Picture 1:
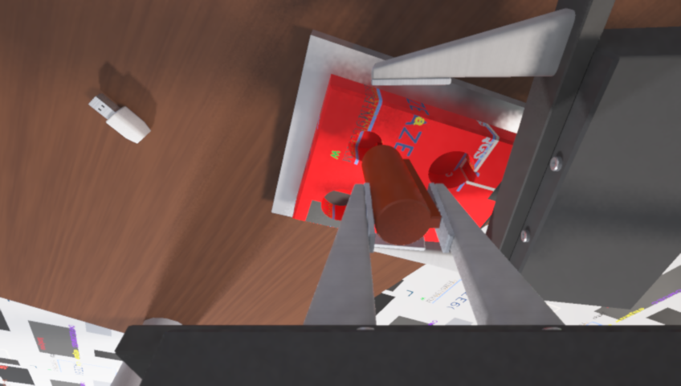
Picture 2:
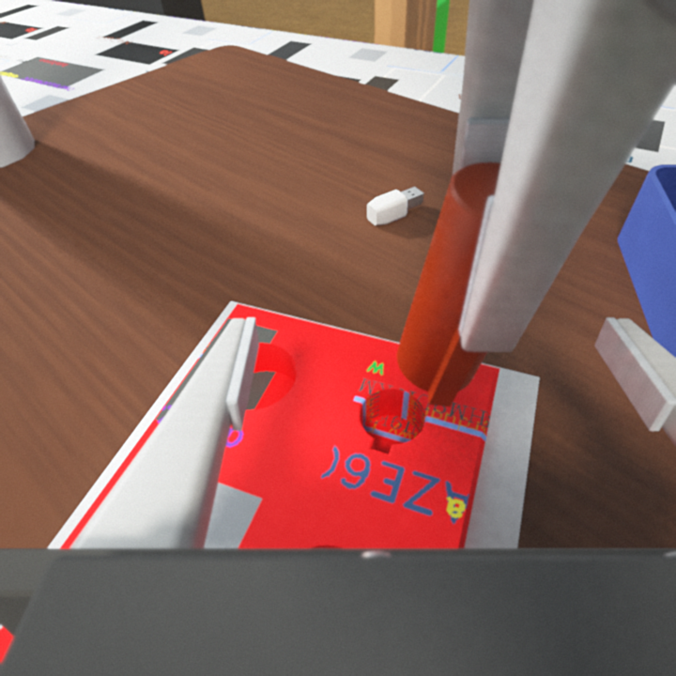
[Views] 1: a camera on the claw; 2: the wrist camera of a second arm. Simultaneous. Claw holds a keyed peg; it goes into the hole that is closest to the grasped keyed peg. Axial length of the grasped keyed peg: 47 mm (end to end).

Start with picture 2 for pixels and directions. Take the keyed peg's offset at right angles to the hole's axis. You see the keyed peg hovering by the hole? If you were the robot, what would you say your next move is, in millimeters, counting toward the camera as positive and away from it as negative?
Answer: -3.7 mm
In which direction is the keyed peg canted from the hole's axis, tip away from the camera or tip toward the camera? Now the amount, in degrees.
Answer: Away, 1.2°
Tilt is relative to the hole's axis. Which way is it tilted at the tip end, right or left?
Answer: left
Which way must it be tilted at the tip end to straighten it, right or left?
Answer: right
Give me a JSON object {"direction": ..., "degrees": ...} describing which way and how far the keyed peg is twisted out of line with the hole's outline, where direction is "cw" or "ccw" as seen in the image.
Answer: {"direction": "ccw", "degrees": 17.3}
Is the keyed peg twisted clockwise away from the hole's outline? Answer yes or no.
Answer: No
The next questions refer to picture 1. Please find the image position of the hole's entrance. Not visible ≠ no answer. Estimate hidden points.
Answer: [365, 146]
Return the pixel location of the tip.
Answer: [381, 163]
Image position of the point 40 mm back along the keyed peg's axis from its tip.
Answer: [399, 212]
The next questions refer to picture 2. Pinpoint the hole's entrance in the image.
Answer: [392, 414]
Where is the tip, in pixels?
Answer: [435, 362]
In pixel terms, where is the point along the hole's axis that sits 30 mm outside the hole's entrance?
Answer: [397, 346]
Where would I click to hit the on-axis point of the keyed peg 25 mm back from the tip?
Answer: [466, 287]
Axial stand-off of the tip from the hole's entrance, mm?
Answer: 30.4 mm
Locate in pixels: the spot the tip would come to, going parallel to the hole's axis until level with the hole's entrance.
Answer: [423, 429]
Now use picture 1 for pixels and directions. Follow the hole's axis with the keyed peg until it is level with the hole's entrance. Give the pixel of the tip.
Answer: [375, 132]
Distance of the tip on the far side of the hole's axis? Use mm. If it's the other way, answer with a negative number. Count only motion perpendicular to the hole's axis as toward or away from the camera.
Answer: -7.6
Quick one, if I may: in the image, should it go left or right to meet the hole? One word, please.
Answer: left
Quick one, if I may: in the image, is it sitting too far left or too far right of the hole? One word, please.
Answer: right
